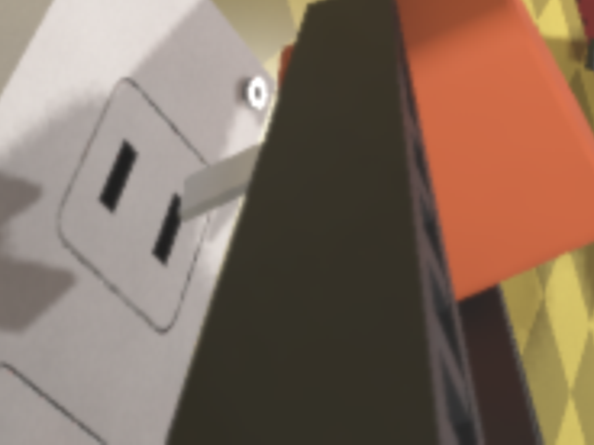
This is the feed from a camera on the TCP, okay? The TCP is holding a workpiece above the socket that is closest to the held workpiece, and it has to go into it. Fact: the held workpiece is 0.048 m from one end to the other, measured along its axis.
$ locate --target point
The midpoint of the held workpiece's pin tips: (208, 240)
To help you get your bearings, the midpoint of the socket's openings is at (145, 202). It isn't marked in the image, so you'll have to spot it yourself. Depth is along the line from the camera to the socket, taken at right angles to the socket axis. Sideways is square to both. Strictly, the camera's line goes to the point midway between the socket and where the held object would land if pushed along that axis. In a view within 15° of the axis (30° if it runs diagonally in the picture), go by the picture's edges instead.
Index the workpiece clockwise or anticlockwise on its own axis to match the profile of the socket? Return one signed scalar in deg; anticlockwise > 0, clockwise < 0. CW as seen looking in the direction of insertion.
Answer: 16
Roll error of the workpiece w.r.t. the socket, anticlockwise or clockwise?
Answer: Clockwise
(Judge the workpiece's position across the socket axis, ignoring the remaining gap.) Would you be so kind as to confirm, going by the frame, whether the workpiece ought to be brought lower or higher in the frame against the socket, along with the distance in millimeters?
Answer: Higher, 4.1 mm
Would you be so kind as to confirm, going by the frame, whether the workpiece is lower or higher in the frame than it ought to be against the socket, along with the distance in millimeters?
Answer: Lower, 4.1 mm
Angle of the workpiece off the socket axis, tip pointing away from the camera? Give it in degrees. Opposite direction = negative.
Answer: -12
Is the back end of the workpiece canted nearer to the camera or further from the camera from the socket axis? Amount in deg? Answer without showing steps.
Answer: Further, 12°
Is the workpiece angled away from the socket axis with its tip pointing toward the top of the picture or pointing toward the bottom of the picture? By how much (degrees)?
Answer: Down, 21°
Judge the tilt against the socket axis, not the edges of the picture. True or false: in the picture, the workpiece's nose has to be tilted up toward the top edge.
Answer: True
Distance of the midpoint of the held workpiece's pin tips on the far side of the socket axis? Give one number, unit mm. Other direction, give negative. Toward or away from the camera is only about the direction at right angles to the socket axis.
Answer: -0.8
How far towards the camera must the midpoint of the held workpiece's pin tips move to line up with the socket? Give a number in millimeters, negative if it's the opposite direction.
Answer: -0.8
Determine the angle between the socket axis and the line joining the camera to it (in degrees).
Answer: 50°
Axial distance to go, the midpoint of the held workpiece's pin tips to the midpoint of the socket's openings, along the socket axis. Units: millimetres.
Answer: 11.4 mm
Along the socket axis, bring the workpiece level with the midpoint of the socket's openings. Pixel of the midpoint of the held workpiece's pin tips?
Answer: (138, 238)
